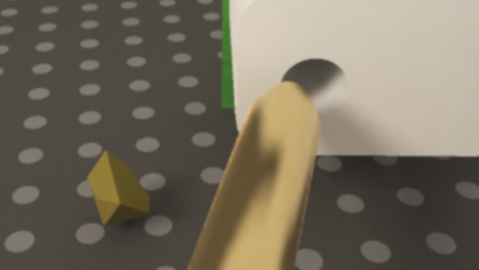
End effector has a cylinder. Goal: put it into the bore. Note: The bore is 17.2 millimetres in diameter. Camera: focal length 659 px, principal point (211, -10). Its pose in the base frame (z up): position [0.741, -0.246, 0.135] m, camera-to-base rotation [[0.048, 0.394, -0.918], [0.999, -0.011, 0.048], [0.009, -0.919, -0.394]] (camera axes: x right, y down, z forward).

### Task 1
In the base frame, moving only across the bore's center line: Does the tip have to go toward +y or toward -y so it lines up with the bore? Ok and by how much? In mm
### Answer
7.2 mm +y
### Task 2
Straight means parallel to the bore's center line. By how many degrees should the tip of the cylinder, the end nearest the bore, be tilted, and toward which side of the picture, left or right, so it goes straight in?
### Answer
14° to the left
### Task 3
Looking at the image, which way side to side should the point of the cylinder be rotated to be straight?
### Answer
Left
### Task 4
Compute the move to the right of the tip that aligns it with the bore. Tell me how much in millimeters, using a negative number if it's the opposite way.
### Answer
6.4
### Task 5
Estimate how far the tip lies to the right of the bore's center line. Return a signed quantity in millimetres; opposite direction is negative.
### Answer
-6.4
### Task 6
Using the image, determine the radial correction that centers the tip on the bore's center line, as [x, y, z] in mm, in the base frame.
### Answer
[0.3, 7.2, -1.9]
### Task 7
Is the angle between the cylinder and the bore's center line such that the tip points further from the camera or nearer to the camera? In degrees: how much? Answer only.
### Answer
5° further
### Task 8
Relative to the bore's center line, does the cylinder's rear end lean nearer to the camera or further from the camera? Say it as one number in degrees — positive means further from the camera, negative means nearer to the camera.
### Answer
-5
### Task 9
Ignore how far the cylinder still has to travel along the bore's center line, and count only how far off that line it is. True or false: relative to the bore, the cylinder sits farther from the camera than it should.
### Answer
False
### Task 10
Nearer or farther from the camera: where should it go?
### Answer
farther
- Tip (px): (289, 101)
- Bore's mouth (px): (313, 88)
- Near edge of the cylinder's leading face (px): (285, 81)
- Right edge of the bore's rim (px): (347, 81)
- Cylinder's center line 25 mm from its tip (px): (271, 165)
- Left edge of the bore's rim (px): (280, 95)
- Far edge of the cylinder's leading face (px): (293, 121)
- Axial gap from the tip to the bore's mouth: 9.2 mm
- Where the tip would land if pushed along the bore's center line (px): (285, 81)
